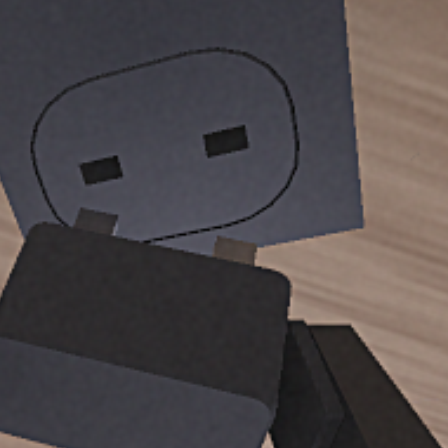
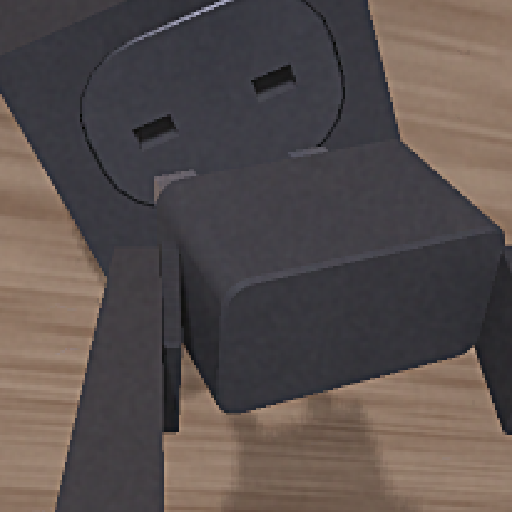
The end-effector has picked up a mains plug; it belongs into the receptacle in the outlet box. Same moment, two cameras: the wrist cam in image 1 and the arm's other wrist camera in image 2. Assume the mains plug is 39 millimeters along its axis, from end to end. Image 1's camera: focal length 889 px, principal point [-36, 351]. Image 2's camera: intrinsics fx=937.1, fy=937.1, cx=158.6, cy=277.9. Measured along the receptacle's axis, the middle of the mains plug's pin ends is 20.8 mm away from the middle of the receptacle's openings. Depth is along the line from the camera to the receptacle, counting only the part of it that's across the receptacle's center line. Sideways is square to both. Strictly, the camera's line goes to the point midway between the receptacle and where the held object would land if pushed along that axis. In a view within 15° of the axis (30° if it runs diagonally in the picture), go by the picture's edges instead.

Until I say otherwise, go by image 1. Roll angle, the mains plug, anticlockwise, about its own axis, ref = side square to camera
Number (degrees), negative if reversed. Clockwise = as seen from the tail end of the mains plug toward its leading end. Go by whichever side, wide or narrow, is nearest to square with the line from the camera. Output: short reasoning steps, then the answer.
Across its leading end, its midline runs from [80, 215] to [255, 251]
Square to the camera, that would run from [80, 212] to [254, 254]
So it's rolled about 2° anticlockwise
Answer: 2
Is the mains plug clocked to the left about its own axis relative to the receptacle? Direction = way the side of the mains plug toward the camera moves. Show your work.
Across its leading end, its midline runs from [80, 215] to [255, 251]
Matched to the receptacle, that would run from [82, 240] to [256, 225]
So it's rolled about 21° to the right
Answer: No
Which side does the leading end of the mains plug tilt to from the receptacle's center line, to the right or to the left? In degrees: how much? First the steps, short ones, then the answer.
Leading end at [165, 233]
30 mm back along its center line: [128, 367]
If it were straight, that would be at [169, 366]
The difference has a component of 41.4 px to the left
At about 7.35 px/mm, that's 41.4 / 7.35 = 5.6 mm
Its tail end leans asin(5.6 / 30) = 11° that way, so its leading end points to the right
Answer: Right, 11°
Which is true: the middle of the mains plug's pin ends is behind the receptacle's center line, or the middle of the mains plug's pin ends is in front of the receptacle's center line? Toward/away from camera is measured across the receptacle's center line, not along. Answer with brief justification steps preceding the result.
Image 1: leading end at [165, 233], receptacle at [162, 156]
Image 2: leading end at [238, 170], receptacle at [214, 108]
Let g be the gap along the axis, d the offset away from image 1's camera, and s the offset to the right in image 1
s ≈ 0.3 mm
In image 1 it looks 12.1 mm out along the axis: 0.54 g + 0.84 d = 12.1
In image 2 it looks 10.3 mm out along the axis: 0.54 g - 0.83 d - 0.15 s = 10.3
Solving: g = 20.8 mm, d = 1.1 mm
Answer: Behind
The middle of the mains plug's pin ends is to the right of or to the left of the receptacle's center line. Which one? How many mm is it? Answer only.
Right, 0.3 mm
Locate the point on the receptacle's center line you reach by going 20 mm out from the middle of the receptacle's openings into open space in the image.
[163, 225]
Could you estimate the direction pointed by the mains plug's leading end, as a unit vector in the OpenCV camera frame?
[0.32, -0.71, 0.63]
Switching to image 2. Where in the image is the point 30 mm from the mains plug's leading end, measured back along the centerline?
[328, 281]
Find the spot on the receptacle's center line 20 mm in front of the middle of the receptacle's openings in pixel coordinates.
[240, 172]
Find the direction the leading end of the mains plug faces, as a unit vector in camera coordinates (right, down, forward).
[-0.33, -0.57, 0.75]
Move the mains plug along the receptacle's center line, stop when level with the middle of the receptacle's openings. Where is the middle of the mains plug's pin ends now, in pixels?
[212, 103]
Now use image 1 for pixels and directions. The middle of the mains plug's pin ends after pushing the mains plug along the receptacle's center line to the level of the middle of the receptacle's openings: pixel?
[163, 161]
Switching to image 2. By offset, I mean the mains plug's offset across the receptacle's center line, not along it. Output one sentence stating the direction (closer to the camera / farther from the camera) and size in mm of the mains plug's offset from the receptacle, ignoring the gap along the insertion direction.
The mains plug is 1.0 mm closer to the camera.
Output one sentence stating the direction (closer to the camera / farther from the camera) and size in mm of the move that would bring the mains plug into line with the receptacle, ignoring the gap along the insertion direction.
Move it 1.0 mm farther from the camera.
